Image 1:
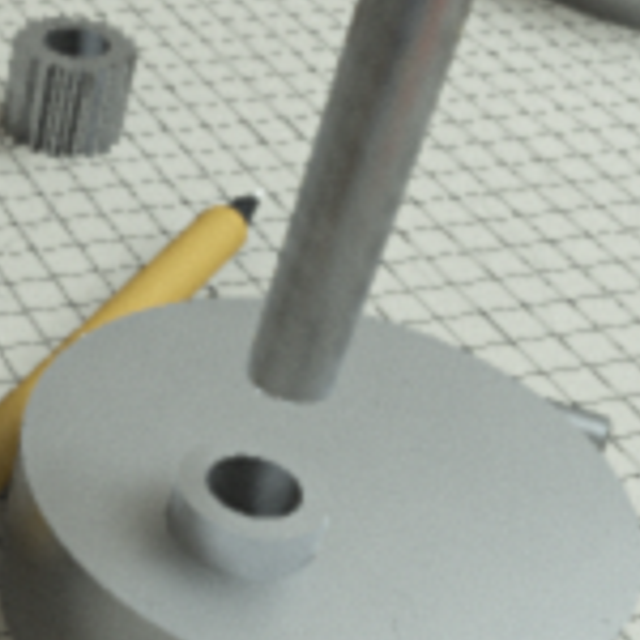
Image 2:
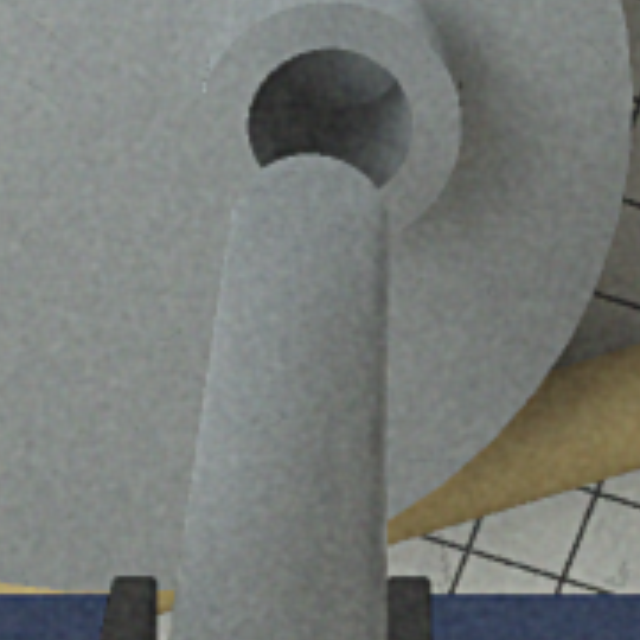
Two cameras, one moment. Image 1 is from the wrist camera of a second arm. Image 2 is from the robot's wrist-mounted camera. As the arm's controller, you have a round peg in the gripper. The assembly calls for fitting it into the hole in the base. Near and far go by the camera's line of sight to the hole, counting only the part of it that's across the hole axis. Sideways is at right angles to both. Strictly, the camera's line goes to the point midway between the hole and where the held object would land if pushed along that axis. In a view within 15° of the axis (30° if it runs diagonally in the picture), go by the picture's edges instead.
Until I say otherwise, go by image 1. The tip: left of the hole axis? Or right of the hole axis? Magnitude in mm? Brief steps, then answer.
Tip at [289, 379], hole at [254, 486]
Gap along the axis ≈ 15.9 mm
Pushed straight in, it lands at [256, 481]
Its miss has a component of 0.1 px right
Scale that way ≈ 8.47 px/mm
Offset = 0.1 / 8.47 = 0.0 mm
Answer: 0.0 mm
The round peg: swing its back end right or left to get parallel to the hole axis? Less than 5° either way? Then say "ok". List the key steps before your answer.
Tip at [289, 379]
30 mm back along its center line: [363, 154]
If it were straight, that would be at [362, 154]
The difference has a component of 1.1 px right
At about 10.03 px/mm, that's 1.1 / 10.03 = 0.1 mm
Its back end leans asin(0.1 / 30) = 0° that way
Answer: ok
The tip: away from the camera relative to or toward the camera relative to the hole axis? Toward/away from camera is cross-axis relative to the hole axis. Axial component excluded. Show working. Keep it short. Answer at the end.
Image 1: tip at [289, 379], hole at [254, 486]
Image 2: tip at [310, 225], hole at [330, 126]
Let g be the gap along the axis, d the offset away from image 1's camera, and s the offset to the right in image 1
s ≈ 0.0 mm
In image 1 it looks 13.1 mm out along the axis: 0.78 g + 0.63 d = 13.1
In image 2 it looks -0.9 mm across the axis (right is positive): -0.81 d - 0.58 s = -0.9
Solving: g = 15.9 mm, d = 1.1 mm
Answer: Away
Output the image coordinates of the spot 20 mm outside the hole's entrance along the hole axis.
[296, 357]
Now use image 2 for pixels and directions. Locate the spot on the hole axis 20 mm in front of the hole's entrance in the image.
[323, 242]
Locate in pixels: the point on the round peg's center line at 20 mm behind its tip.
[299, 363]
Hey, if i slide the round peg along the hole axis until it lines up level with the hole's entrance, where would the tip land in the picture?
[316, 134]
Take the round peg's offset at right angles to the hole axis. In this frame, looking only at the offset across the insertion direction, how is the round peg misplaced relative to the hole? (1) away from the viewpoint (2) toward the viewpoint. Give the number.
1
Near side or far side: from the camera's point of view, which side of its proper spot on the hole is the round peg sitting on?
Far side
